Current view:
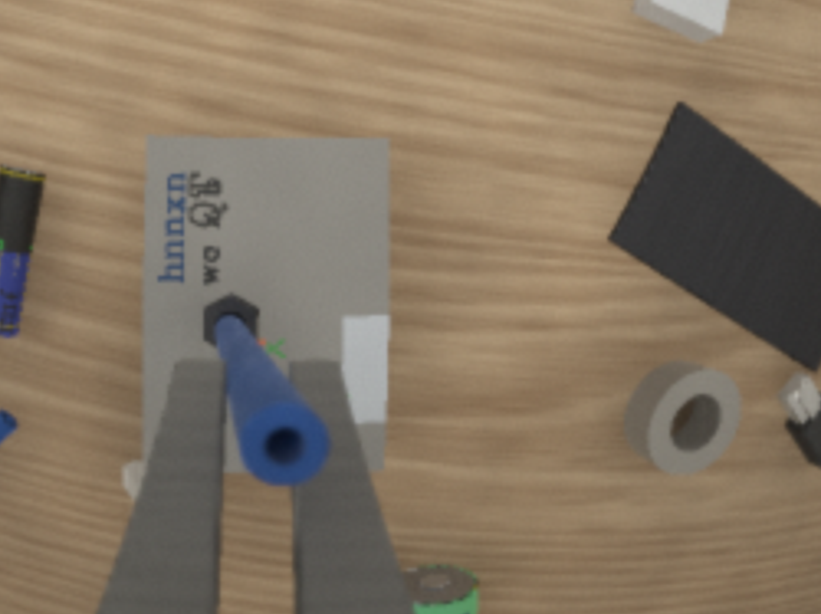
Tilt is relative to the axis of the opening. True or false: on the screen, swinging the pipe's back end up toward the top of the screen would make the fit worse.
True

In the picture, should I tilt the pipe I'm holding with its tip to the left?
No

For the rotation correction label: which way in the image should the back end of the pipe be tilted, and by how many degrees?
Left, 4°
